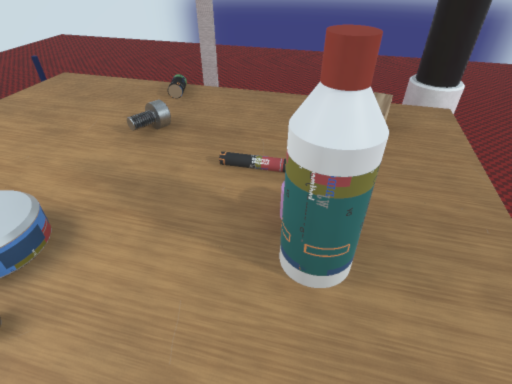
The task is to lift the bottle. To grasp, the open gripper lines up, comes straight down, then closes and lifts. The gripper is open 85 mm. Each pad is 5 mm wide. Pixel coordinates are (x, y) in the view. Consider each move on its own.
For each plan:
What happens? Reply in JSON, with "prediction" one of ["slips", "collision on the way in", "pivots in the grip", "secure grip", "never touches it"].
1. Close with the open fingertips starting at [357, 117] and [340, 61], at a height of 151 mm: {"prediction": "secure grip"}
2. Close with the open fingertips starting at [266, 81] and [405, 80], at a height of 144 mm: {"prediction": "slips"}
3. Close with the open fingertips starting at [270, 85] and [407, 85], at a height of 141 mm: {"prediction": "slips"}
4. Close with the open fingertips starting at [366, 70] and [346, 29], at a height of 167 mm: {"prediction": "secure grip"}
